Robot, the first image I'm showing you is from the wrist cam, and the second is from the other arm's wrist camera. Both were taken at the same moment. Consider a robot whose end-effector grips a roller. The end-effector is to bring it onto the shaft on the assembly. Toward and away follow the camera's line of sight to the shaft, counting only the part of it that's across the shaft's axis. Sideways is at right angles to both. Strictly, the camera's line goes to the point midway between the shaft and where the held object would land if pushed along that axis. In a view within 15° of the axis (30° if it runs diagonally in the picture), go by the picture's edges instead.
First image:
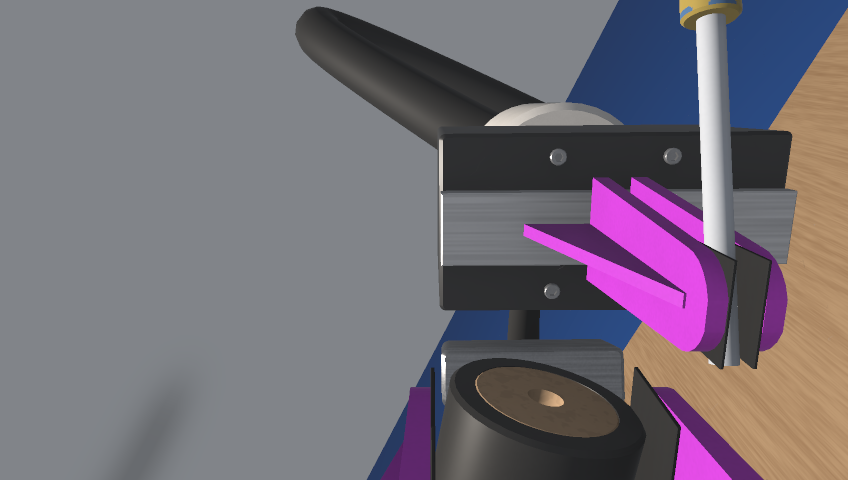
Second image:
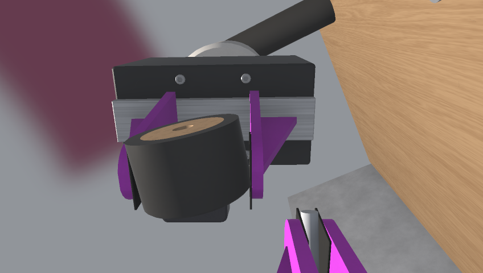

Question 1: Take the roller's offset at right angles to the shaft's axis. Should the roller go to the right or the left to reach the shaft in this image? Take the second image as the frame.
The right
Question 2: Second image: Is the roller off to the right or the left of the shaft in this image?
The left
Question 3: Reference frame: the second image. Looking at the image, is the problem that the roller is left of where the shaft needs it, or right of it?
It's left of it.
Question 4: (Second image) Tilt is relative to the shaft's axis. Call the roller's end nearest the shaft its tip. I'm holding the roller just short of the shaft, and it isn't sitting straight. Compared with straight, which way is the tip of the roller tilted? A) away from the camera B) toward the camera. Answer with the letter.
A
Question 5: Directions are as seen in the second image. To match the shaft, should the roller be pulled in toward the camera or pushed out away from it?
Pulled in
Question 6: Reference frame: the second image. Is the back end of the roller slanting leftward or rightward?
It slants leftward.
